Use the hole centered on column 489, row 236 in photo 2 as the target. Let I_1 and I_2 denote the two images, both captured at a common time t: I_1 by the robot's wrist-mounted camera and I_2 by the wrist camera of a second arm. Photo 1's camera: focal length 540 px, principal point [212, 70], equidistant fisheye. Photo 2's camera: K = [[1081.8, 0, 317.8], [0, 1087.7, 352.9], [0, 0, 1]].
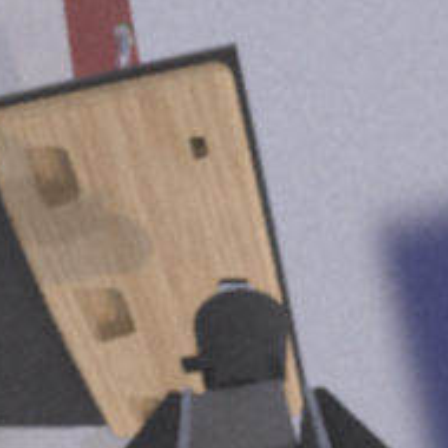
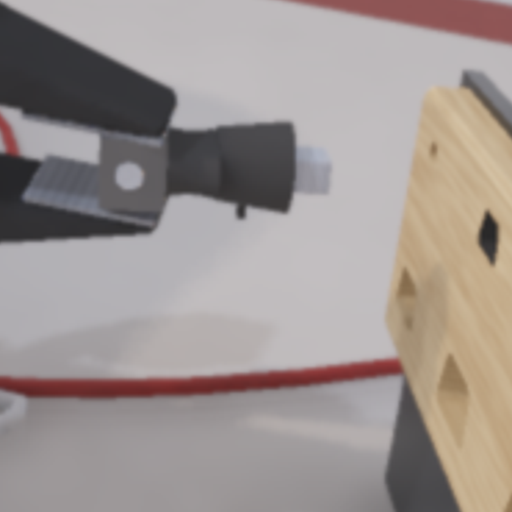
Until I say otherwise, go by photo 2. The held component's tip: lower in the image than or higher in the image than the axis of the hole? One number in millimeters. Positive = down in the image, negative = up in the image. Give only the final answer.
-10.3

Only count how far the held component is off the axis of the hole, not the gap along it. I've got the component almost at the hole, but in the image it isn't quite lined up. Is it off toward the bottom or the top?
top

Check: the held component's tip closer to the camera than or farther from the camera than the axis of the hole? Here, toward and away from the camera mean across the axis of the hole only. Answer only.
Farther

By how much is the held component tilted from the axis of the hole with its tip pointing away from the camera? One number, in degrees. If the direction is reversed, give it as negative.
0
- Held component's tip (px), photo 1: [239, 301]
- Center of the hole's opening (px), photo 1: [236, 294]
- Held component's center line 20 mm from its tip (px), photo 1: [244, 375]
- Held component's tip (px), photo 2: [326, 170]
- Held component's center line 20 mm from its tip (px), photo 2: [220, 163]
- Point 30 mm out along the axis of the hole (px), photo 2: [325, 228]
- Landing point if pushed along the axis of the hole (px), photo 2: [464, 178]
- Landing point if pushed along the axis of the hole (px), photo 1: [233, 230]
